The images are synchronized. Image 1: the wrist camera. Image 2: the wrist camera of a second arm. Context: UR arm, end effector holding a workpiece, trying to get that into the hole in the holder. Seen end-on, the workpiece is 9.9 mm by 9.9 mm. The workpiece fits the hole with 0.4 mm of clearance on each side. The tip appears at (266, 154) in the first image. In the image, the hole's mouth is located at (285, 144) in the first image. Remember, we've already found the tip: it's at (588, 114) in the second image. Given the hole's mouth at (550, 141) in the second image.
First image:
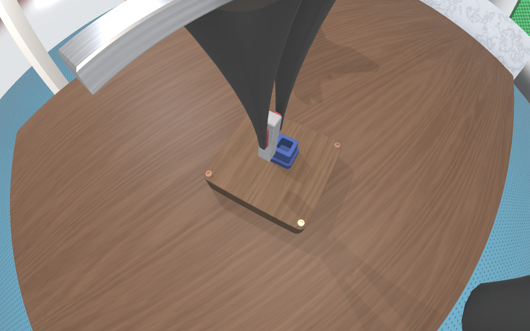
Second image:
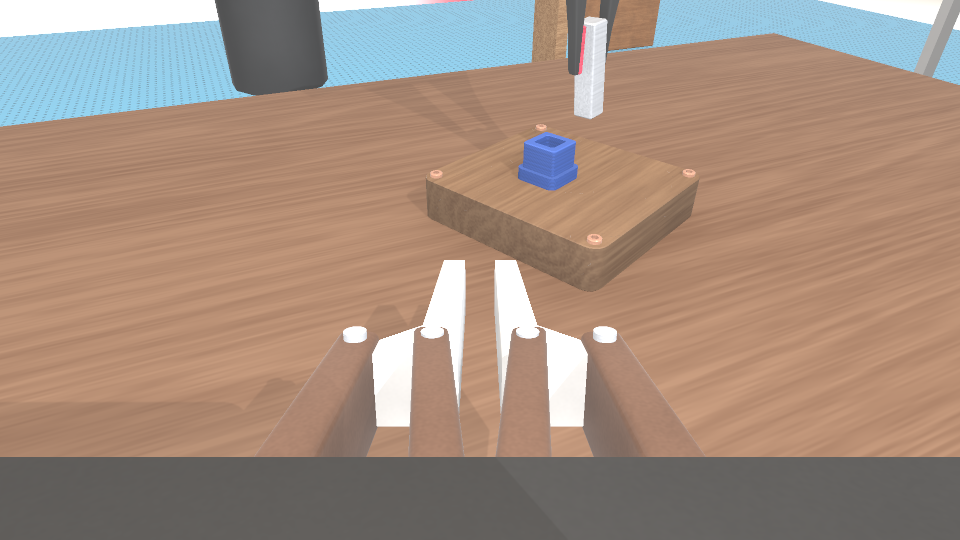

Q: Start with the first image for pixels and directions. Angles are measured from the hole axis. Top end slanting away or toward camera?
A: away
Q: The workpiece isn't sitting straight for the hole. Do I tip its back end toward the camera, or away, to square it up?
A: Toward
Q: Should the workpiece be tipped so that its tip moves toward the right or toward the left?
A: Its tip should move toward the right.
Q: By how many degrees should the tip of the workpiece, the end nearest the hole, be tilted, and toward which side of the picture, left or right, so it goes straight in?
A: 3.7° to the right
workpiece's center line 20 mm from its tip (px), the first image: (268, 138)
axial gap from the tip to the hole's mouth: 8.7 mm
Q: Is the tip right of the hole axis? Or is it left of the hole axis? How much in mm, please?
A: 13.7 mm left
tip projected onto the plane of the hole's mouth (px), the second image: (586, 132)
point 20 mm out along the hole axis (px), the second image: (553, 97)
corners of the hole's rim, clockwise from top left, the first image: (282, 137), (293, 142), (288, 152), (276, 146)
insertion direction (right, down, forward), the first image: [0.01, 0.45, 0.89]
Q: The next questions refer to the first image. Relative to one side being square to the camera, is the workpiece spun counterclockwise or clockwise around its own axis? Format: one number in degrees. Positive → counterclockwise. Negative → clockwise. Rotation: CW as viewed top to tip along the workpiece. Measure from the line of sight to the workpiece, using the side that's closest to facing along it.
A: -23.6
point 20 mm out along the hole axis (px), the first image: (287, 130)
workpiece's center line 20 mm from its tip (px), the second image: (589, 70)
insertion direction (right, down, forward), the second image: [-0.01, 0.83, 0.56]
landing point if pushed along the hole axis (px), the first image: (266, 160)
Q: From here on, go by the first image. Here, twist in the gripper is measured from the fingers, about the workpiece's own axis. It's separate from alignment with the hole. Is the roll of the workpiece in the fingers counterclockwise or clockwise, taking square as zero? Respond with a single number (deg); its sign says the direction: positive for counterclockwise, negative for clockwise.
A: 5.2
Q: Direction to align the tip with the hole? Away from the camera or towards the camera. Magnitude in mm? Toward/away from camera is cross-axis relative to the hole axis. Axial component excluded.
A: 15.5 mm away
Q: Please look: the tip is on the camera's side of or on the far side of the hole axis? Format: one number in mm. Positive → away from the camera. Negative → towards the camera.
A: -15.5
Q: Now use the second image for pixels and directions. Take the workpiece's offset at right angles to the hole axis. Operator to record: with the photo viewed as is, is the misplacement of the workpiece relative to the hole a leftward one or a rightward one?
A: Rightward
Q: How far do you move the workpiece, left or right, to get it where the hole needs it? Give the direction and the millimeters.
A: 15.9 mm left
